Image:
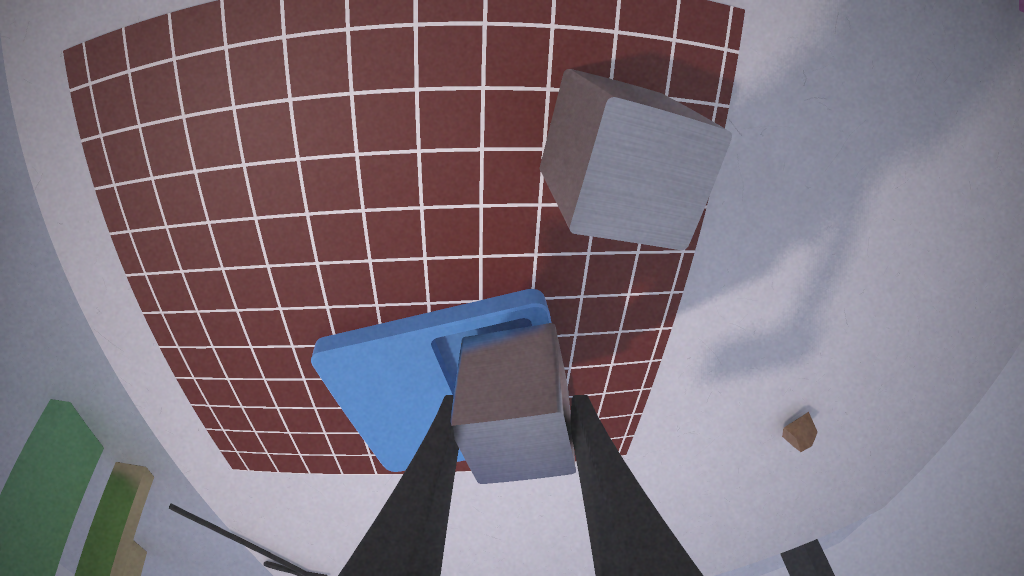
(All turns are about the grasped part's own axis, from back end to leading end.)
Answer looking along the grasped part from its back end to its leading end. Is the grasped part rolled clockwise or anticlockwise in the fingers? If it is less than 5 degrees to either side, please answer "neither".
Anticlockwise
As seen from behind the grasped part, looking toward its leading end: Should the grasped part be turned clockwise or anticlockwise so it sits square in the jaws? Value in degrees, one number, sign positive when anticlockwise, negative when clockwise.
-12
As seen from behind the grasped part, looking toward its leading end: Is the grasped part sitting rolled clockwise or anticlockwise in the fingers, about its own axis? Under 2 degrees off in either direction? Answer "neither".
Anticlockwise
